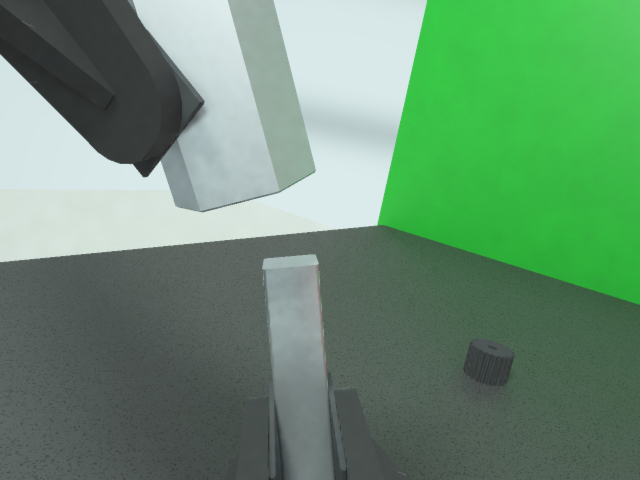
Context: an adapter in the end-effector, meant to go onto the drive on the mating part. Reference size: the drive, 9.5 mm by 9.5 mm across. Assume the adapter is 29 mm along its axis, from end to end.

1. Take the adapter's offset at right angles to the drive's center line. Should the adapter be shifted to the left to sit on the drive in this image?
No

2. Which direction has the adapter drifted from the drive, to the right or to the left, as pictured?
It has drifted to the left.

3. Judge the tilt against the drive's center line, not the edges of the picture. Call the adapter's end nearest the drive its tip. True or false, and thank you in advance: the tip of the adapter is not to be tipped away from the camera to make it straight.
True

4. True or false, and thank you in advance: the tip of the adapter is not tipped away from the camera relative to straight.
False

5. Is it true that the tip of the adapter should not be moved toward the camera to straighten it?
No

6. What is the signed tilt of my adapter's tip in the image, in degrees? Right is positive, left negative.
10°

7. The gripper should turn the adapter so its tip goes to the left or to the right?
So the tip goes to the left.

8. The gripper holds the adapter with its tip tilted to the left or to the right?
The tip is tilted to the right.

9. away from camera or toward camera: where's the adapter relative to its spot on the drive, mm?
toward camera, 5.0 mm
